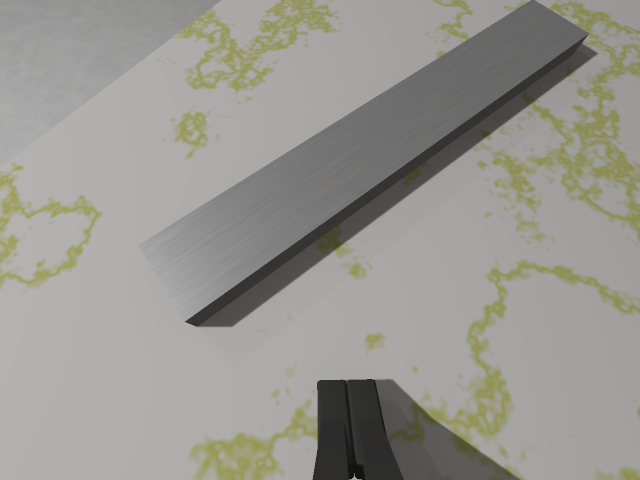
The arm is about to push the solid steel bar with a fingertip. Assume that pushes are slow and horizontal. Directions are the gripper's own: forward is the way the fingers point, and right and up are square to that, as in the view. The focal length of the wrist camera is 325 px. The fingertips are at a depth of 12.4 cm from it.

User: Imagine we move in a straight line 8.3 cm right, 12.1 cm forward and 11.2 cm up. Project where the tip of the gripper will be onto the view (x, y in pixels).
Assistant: [474, 72]

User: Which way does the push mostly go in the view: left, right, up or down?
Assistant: up

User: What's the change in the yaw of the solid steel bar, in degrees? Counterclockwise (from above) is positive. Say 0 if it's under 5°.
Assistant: 11
